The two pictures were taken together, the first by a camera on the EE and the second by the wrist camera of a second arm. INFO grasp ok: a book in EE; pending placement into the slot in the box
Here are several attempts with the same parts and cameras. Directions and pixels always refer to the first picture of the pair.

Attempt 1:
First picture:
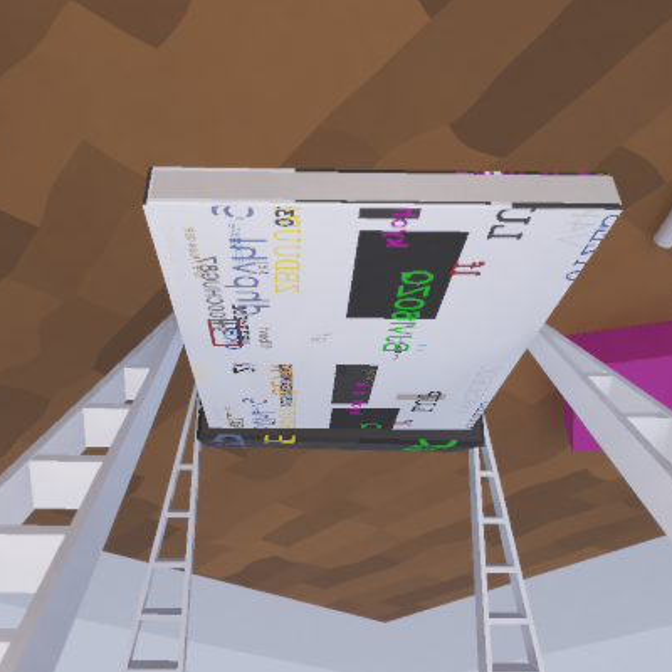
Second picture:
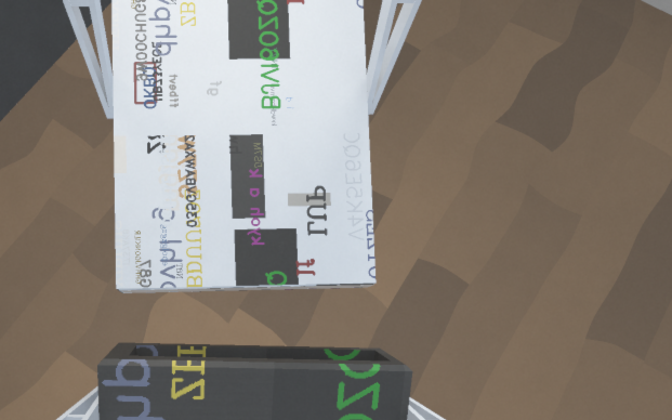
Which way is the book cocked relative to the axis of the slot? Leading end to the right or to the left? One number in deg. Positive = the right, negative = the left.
+3

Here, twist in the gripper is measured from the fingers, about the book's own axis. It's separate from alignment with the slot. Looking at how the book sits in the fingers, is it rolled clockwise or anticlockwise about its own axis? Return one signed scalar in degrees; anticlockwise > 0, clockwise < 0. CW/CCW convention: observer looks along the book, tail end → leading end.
+1

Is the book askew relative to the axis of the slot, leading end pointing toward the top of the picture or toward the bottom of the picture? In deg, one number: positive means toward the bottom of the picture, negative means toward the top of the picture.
+14

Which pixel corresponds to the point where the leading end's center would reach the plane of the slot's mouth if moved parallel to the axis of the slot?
(332, 422)

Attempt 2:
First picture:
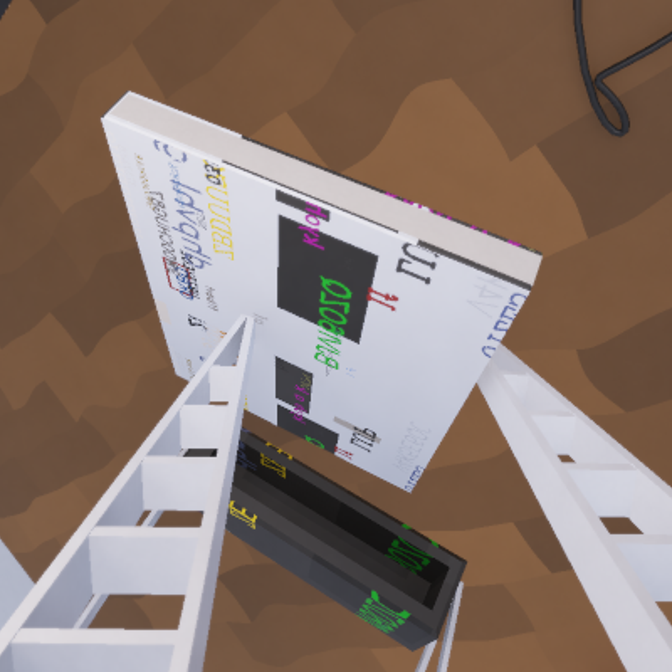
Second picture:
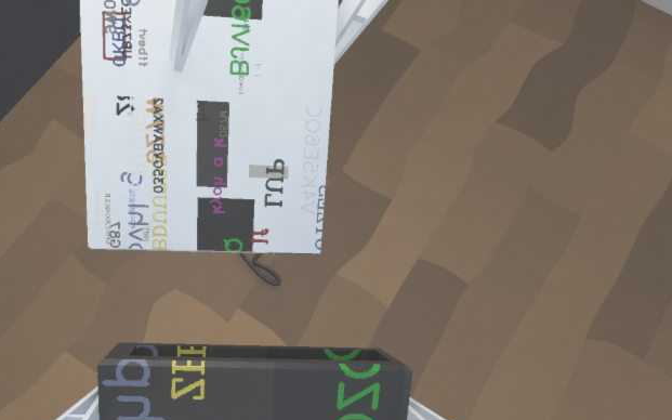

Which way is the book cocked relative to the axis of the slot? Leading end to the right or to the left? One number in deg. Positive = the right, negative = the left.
0

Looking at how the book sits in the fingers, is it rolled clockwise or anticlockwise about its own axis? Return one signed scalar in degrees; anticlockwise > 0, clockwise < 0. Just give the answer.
-26

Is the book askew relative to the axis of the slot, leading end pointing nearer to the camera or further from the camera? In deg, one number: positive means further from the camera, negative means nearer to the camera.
0

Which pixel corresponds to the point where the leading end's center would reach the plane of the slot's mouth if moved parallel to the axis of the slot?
(291, 454)
